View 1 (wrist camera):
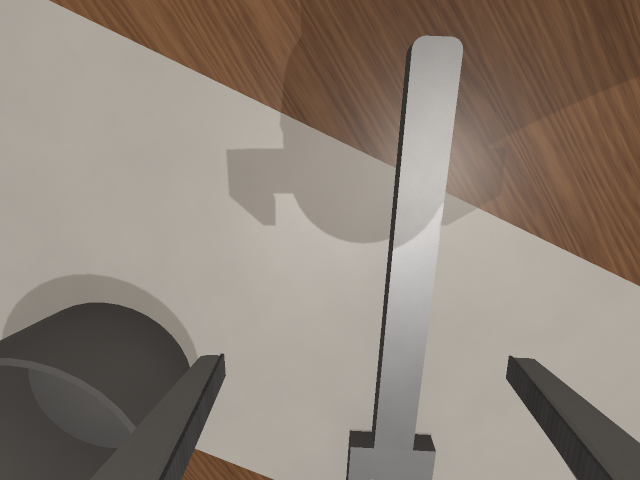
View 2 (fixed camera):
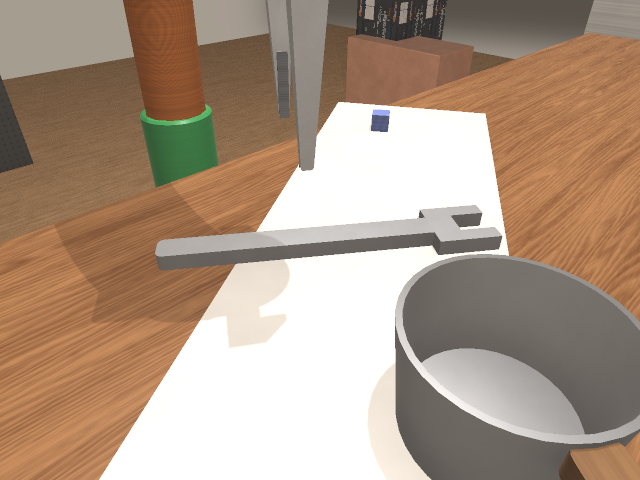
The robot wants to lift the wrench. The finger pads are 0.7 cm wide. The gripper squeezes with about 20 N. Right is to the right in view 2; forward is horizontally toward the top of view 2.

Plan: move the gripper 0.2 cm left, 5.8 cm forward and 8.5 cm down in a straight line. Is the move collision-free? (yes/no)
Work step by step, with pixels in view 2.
Path of the gripper's tip: (293, 139) to (297, 209)
Height above the table: 11.0 cm to 2.4 cm
Nothing is in the way.
Answer: yes
